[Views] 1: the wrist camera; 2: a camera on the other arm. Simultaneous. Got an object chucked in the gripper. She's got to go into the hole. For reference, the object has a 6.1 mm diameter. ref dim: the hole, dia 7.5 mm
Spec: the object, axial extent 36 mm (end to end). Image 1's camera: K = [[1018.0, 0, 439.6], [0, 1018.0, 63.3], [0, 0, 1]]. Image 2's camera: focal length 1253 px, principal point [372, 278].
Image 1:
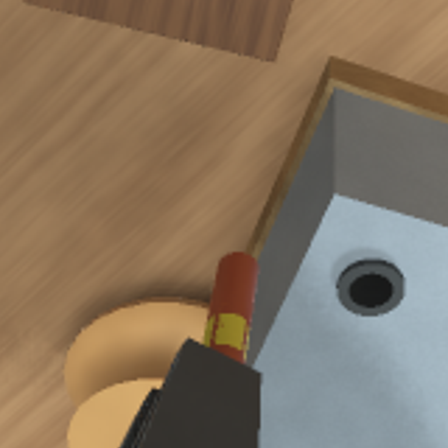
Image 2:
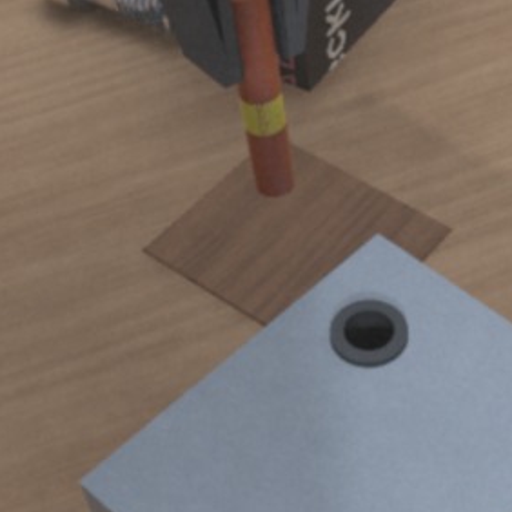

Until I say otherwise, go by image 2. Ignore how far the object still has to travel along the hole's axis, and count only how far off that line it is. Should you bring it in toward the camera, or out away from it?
In toward the camera

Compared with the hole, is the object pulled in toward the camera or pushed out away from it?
Pushed out

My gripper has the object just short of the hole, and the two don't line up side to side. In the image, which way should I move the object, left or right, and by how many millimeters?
Right, 12.1 mm

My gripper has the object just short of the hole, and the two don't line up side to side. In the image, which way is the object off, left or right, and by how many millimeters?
Left, 12.1 mm

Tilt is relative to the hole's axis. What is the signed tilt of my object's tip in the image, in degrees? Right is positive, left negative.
2°

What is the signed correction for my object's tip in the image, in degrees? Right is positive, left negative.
-2°
